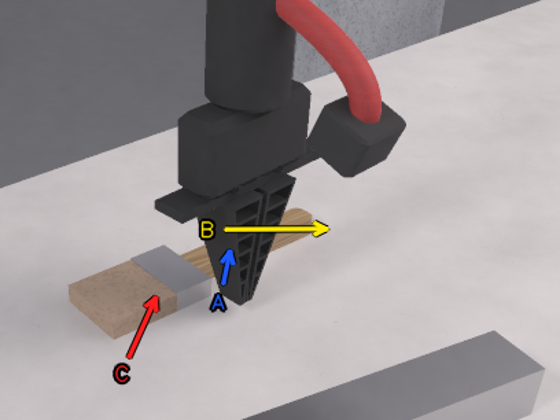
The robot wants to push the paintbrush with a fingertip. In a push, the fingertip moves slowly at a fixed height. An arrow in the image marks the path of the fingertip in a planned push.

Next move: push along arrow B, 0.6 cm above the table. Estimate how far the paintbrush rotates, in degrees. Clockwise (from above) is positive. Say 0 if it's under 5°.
15

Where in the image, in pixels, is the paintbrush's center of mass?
(184, 271)

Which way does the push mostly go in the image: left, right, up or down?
right

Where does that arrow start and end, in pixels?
From (226, 229) to (326, 228)
